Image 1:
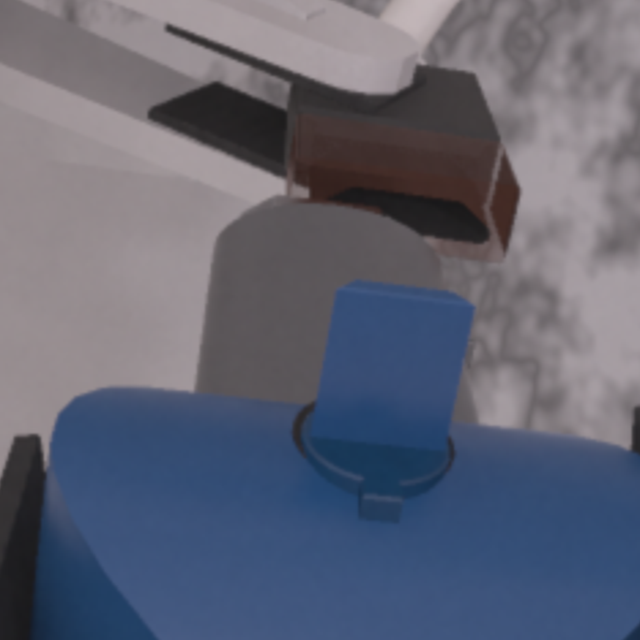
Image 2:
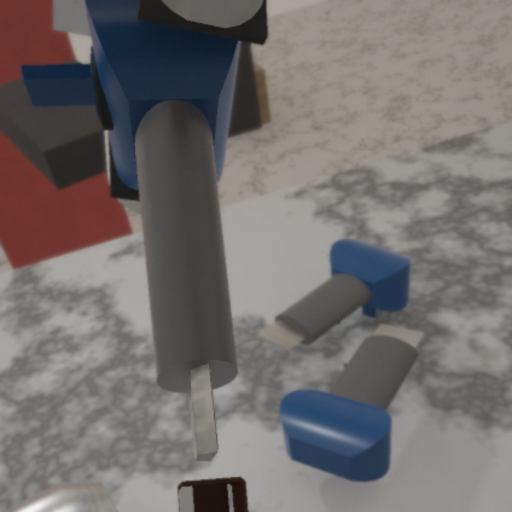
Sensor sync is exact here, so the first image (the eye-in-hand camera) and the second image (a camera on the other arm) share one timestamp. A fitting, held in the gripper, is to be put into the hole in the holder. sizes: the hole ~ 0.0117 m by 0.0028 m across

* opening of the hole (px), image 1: [403, 213]
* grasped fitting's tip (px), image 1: [326, 212]
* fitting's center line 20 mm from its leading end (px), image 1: [335, 383]
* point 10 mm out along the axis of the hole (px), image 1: [417, 289]
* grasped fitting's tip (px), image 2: [205, 457]
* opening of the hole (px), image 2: [207, 482]
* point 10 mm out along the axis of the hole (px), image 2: [199, 377]
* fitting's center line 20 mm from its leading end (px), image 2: [182, 234]
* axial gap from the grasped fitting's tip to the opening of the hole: 2 mm
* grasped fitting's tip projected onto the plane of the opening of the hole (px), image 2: [207, 480]
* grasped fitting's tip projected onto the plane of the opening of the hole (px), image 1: [325, 199]
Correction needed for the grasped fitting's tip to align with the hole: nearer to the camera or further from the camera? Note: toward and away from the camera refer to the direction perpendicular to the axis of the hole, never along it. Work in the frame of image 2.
further
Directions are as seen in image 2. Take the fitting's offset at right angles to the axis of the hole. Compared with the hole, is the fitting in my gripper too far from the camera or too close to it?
It's too close to the camera.
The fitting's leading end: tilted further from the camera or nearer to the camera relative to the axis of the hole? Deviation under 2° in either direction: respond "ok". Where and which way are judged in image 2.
ok
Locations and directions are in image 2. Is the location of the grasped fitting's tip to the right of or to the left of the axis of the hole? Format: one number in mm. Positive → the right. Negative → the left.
0
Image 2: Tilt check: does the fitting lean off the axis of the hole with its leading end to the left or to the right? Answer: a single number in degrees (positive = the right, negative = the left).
+1.3
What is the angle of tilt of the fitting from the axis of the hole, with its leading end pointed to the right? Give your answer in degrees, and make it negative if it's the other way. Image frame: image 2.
+1.3
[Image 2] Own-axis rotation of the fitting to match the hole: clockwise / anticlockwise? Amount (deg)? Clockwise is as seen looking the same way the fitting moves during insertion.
0.4° clockwise
